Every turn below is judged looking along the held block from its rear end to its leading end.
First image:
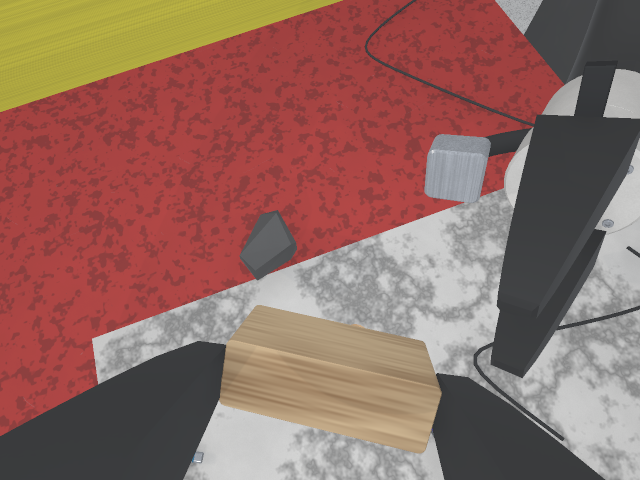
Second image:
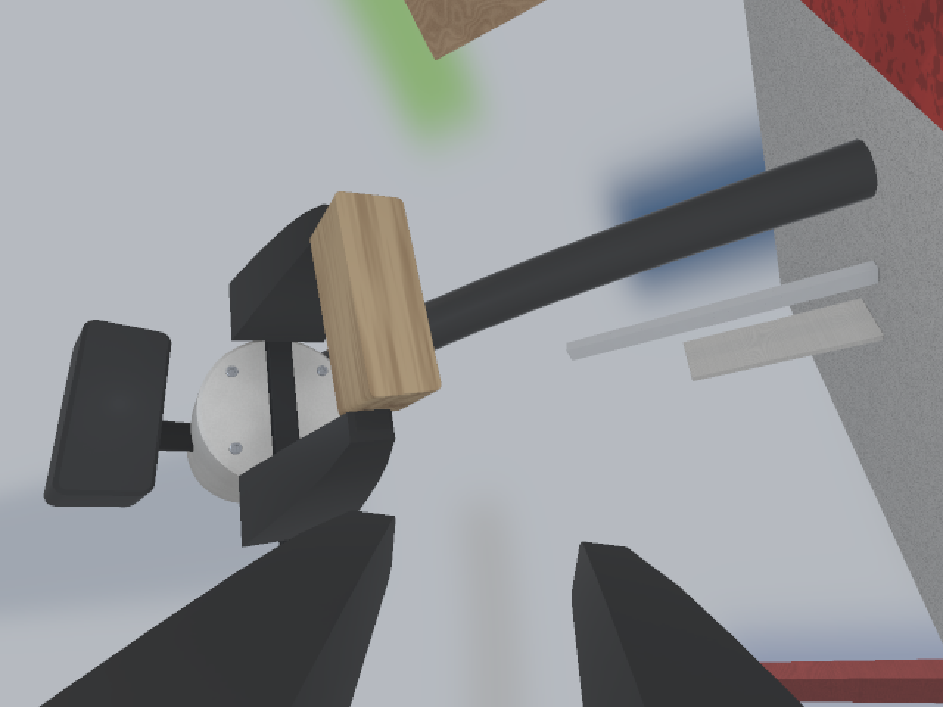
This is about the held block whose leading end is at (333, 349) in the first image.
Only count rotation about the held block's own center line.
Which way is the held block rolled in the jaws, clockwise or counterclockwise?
clockwise
